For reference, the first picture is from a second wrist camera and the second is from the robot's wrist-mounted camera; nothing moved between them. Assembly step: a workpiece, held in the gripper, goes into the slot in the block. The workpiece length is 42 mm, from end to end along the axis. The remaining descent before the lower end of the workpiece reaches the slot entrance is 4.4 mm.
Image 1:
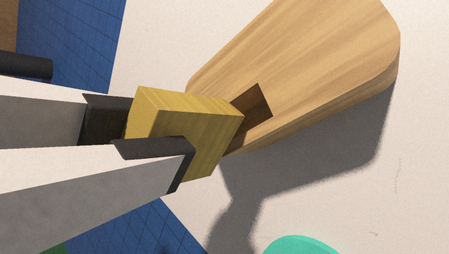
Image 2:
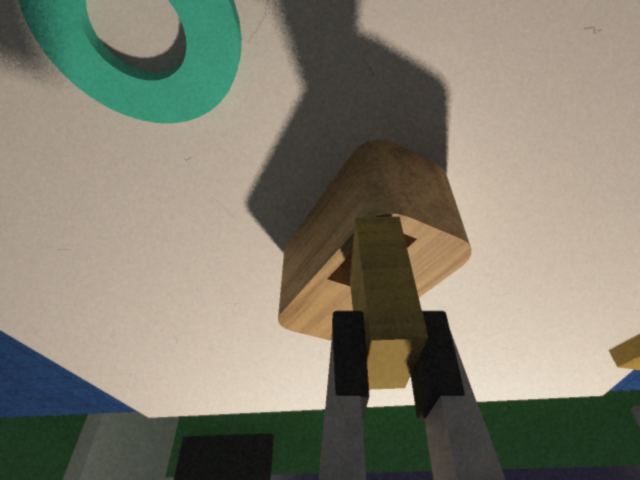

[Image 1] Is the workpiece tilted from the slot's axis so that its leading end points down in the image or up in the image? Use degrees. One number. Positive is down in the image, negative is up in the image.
1
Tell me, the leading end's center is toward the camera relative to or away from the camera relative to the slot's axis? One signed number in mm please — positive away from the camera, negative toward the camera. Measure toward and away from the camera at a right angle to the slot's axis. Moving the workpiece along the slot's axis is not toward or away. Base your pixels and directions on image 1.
6.5
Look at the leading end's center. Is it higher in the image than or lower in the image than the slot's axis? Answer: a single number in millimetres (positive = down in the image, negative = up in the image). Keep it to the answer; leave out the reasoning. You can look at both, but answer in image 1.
8.8
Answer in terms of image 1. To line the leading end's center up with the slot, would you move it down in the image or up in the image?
up
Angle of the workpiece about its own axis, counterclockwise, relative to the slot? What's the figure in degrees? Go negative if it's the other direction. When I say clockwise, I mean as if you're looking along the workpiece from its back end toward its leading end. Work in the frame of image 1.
28
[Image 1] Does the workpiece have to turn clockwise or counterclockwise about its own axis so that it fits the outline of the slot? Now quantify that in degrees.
28° clockwise
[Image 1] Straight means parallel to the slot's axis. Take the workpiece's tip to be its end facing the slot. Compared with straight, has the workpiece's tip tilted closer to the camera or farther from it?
Closer to the camera.
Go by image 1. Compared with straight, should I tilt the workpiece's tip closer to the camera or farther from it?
Farther from the camera.
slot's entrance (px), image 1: x=233, y=119
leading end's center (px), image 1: x=217, y=138
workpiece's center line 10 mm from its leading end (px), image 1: x=202, y=139
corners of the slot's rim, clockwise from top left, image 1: x=202, y=121, x=257, y=82, x=273, y=116, x=213, y=150
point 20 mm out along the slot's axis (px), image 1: x=204, y=118
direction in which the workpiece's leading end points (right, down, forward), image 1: [0.64, 0.00, 0.77]
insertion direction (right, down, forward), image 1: [0.61, -0.02, 0.79]
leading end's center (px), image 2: x=372, y=251
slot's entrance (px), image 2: x=369, y=260
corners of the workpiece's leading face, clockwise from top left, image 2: x=355, y=217, x=399, y=215, x=385, y=278, x=349, y=280
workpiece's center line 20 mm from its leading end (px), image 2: x=379, y=299
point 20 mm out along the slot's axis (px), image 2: x=373, y=305
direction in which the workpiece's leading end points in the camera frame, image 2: [-0.04, -0.76, 0.65]
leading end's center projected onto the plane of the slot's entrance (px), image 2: x=371, y=241
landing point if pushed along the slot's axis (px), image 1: x=223, y=137
